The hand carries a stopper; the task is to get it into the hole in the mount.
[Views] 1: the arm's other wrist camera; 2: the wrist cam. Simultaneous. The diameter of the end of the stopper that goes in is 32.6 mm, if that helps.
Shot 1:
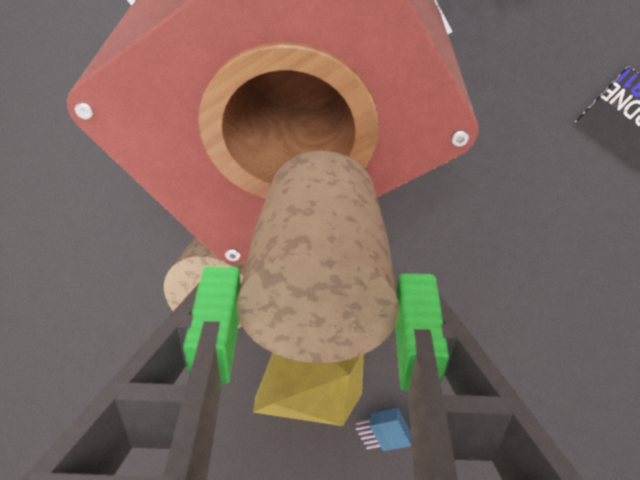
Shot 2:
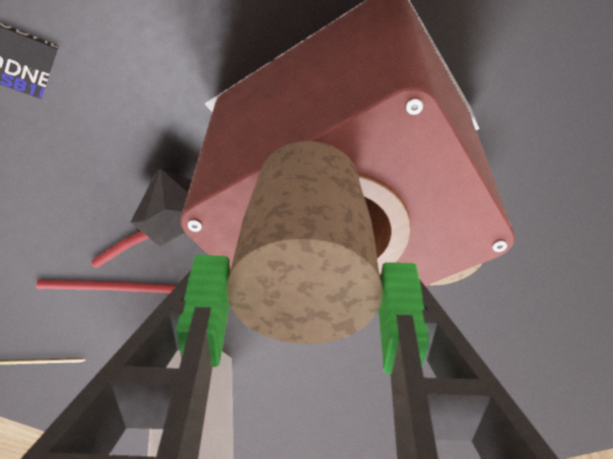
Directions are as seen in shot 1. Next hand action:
Move the stopper 9.8 mm left and 18.1 mm closer to the camera. Then slide it straight in.

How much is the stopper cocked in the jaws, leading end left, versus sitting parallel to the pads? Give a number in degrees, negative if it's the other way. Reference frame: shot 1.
0.0
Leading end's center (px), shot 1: [322, 195]
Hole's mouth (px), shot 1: [288, 132]
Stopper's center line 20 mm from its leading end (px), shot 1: [320, 245]
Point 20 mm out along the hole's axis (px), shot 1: [282, 180]
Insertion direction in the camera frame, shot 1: [0.02, -0.66, 0.75]
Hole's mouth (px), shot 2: [336, 234]
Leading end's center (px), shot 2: [308, 183]
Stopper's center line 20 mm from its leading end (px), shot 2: [306, 231]
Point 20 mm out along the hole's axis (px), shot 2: [337, 283]
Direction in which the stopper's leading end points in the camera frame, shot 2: [0.02, -0.66, 0.75]
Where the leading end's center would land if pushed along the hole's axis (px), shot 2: [308, 183]
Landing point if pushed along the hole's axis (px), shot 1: [322, 194]
